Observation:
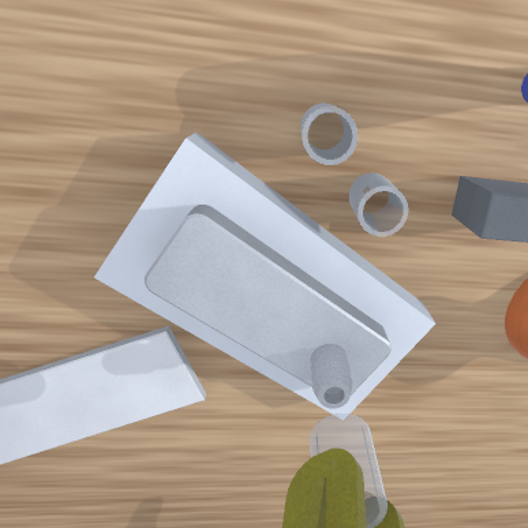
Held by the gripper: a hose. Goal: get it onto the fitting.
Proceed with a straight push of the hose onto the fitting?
Yes. It's lined up and straight, so push it straight on.
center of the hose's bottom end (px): (340, 436)
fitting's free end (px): (334, 395)
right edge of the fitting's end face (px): (350, 392)
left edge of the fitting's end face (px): (318, 398)
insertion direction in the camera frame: [-0.12, -0.42, 0.90]
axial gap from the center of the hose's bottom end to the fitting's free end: 19.2 mm
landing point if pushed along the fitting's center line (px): (334, 395)
